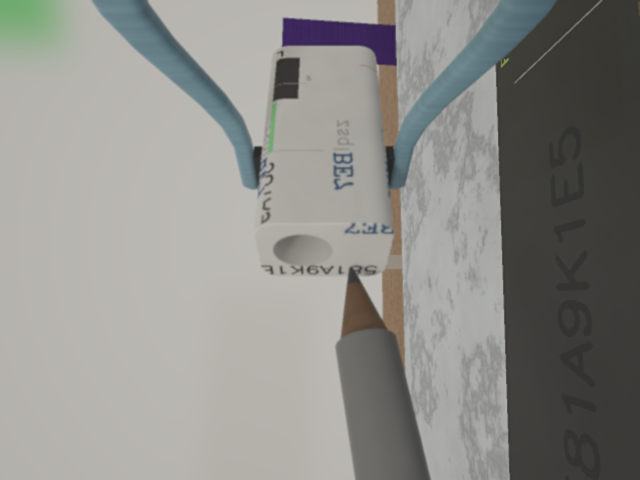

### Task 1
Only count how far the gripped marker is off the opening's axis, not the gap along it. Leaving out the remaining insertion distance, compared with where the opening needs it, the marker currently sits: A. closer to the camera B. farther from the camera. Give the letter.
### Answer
B
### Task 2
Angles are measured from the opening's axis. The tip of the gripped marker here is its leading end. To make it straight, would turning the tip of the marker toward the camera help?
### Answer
Yes
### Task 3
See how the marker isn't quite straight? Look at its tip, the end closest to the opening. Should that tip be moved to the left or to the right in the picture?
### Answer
Right
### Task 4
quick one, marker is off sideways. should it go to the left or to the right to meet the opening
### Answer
to the left
